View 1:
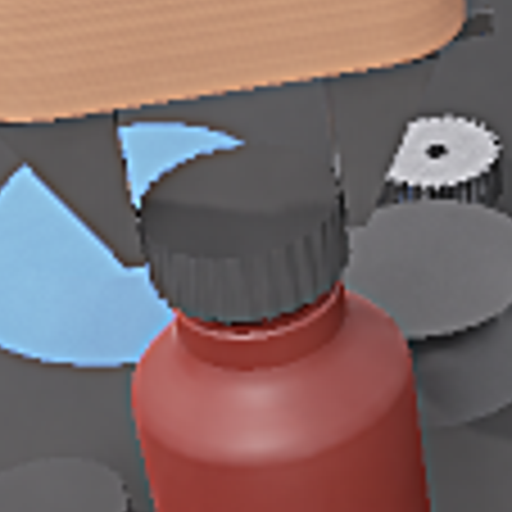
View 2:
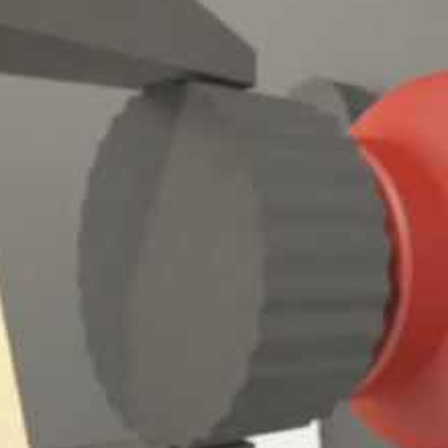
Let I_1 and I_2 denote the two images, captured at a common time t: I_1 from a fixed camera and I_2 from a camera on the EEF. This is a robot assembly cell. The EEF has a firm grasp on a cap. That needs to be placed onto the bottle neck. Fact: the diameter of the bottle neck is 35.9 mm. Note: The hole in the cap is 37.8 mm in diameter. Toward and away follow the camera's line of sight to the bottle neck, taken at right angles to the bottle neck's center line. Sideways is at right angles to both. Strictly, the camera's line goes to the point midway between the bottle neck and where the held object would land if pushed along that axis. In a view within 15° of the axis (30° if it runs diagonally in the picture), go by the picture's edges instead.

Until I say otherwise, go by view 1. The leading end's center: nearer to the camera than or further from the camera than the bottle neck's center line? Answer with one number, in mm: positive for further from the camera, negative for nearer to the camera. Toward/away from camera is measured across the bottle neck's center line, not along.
0.4

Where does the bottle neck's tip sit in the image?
x=256, y=283

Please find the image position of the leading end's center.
x=250, y=261

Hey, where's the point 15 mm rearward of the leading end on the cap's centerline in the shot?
x=240, y=205

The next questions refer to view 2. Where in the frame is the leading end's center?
x=275, y=264

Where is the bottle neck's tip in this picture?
x=309, y=267

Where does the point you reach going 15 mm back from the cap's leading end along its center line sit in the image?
x=169, y=264

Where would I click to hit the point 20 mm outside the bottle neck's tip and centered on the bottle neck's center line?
x=174, y=268

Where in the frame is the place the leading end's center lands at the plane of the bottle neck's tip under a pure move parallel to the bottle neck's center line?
x=311, y=264

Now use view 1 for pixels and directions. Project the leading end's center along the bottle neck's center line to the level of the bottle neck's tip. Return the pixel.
x=254, y=282
